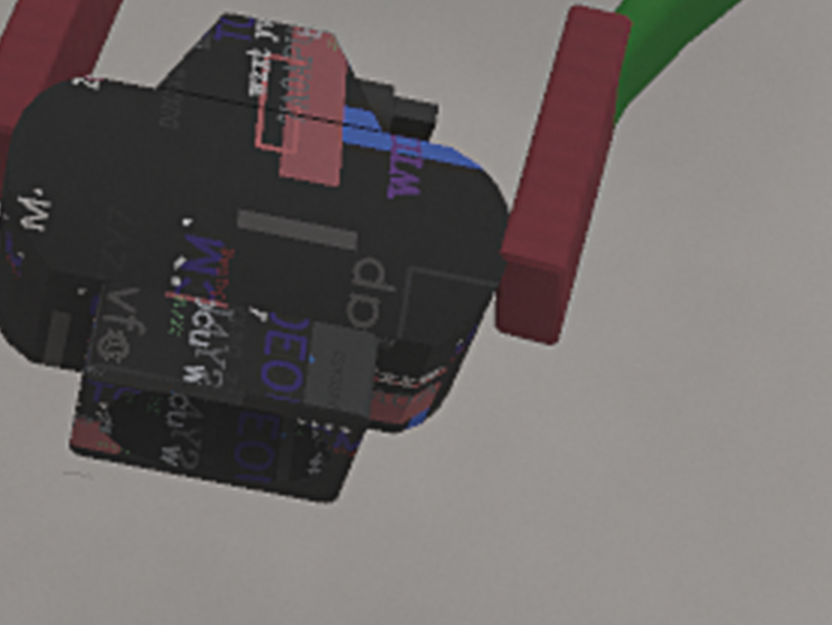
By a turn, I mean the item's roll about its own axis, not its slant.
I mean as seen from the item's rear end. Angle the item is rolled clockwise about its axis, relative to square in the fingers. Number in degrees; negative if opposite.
-11.0
